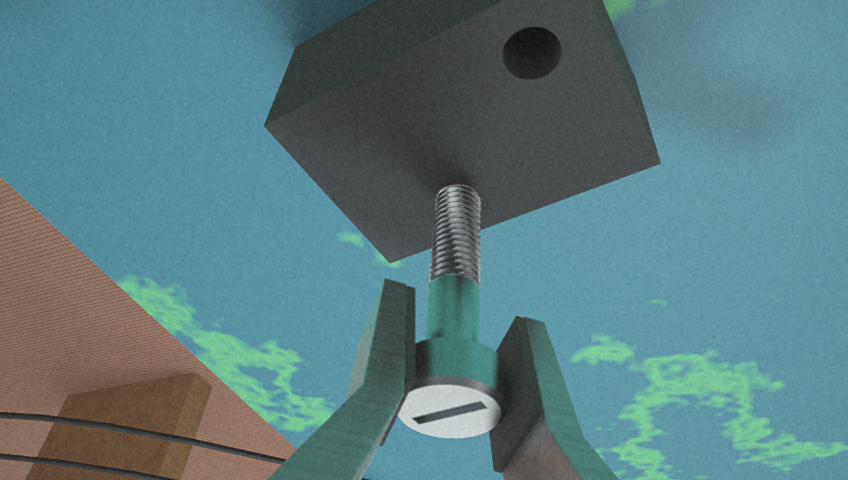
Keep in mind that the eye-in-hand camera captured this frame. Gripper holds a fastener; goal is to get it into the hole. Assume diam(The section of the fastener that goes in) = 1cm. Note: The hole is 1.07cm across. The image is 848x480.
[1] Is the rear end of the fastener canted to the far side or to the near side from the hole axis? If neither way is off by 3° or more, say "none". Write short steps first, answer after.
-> If it were straight, the fastener would be seen about 42° from end-on
It's seen about 42° from end-on
Its rear end leans 42 - 42 = 0°
So: none
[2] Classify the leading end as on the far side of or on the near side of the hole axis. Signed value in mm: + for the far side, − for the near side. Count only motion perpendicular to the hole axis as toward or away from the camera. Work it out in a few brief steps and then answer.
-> Leading end at [458, 199], hole at [531, 54]
Gap along the axis ≈ 2.8 mm
Pushed straight in, it lands at [458, 191]
Its miss has a component of 133.7 px to the far side
Scale that way ≈ 4.07 px/mm
Offset = 133.7 / 4.07 = 32.9 mm
So: 32.9
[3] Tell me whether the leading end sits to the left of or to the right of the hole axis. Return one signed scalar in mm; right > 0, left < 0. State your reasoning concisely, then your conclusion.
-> Leading end at [458, 199], hole at [531, 54]
Gap along the axis ≈ 2.8 mm
Pushed straight in, it lands at [458, 191]
Its miss has a component of 74.2 px left
Scale that way ≈ 4.99 px/mm
Offset = 74.2 / 4.99 = 14.9 mm
So: -14.9
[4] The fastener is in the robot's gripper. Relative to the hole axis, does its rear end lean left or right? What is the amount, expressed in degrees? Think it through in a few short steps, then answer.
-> Leading end at [458, 199]
50 mm back along its center line: [449, 404]
If it were straight, that would be at [449, 404]
The difference has a component of 0.0 px right
At about 6.09 px/mm, that's 0.0 / 6.09 = 0.0 mm
Its rear end leans asin(0.0 / 50) = 0° that way
So: 0°
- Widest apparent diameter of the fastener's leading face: 44 px
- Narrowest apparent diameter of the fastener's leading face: 32 px
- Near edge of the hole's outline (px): [532, 26]
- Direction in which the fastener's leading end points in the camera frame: [0.07, -0.72, 0.70]
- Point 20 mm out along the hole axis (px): [538, 118]
